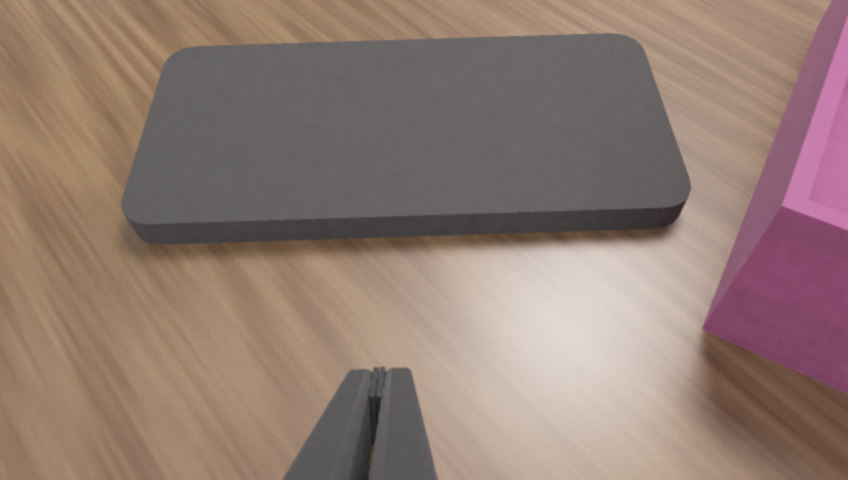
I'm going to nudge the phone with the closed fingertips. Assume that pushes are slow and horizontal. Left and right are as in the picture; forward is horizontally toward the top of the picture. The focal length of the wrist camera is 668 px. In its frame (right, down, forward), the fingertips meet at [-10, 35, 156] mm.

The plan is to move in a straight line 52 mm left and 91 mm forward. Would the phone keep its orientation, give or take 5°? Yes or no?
No

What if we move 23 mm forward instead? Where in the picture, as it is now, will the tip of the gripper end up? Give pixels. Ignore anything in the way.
[384, 304]
